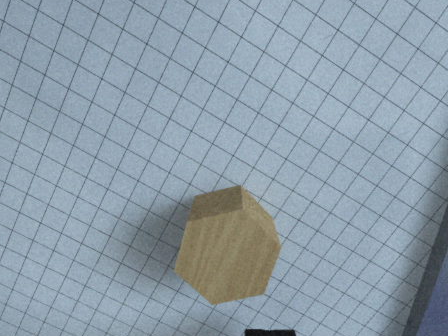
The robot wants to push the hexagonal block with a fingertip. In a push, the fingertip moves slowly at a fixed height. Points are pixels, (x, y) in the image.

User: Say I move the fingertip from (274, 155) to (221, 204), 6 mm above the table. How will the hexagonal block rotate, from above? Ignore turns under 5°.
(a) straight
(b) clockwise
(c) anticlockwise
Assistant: c
